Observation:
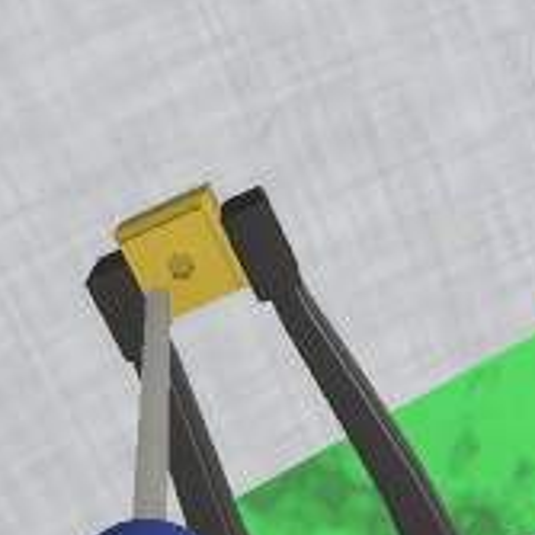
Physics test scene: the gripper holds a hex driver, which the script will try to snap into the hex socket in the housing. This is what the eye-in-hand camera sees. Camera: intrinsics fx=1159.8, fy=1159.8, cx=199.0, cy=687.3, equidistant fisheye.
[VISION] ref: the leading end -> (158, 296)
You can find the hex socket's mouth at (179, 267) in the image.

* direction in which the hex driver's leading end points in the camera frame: [-0.01, -0.65, 0.76]
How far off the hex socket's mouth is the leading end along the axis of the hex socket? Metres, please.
Hard to tell from nearly end-on: probably 0.0000 to 0.0070 m. A side view would help.
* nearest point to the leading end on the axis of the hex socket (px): (179, 267)
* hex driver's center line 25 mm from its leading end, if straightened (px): (146, 331)
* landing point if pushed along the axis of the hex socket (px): (158, 296)
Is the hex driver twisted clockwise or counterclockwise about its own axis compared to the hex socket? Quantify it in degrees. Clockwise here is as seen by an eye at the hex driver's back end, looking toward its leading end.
Hard to tell from this view: somewhere between 32 degrees clockwise and 0 degrees. A closer look or another angle would help.
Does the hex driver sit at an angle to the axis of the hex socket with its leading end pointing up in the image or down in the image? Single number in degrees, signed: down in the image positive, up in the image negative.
-9
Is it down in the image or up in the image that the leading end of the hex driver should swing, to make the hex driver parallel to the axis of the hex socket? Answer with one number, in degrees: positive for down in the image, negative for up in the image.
9
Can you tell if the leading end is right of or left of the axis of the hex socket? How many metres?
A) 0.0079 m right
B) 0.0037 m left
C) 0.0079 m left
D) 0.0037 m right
B
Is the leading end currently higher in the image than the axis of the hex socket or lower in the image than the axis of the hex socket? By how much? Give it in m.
0.0054 m lower
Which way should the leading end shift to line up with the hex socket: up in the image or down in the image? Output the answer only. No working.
up
